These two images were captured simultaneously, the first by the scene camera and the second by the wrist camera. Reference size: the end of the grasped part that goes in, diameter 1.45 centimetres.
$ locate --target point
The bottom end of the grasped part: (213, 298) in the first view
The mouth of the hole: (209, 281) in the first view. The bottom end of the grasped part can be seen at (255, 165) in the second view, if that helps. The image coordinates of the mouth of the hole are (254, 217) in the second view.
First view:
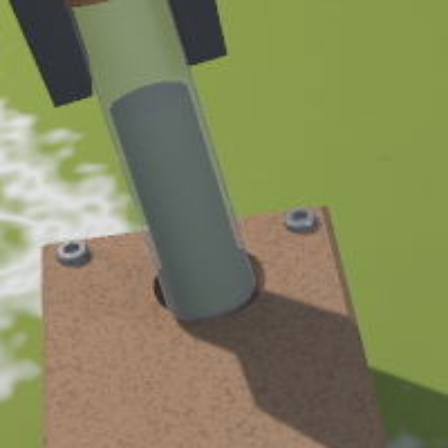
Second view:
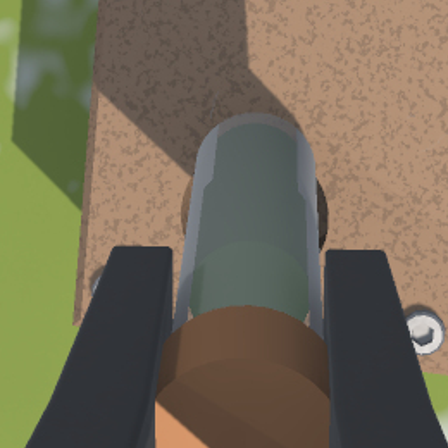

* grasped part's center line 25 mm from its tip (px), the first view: (169, 161)
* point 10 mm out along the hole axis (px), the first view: (203, 233)
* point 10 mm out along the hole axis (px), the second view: (240, 232)
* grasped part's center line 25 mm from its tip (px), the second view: (251, 251)
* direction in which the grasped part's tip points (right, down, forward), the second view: [0.00, -0.34, 0.94]
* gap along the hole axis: 0.19 cm
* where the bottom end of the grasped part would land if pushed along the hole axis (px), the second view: (258, 163)
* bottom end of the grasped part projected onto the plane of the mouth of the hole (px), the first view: (214, 307)

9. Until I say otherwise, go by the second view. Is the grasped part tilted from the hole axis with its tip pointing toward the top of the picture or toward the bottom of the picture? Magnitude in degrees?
13 deg up

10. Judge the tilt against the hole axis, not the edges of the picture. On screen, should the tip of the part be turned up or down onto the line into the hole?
down

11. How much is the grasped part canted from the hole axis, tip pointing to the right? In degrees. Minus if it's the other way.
-8

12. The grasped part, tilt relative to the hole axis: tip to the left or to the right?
left

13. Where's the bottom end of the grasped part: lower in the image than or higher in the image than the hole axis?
higher

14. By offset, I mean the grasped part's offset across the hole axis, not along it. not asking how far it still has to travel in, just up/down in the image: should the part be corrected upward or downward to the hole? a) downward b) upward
a

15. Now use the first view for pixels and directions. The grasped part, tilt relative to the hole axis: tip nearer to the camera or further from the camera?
nearer
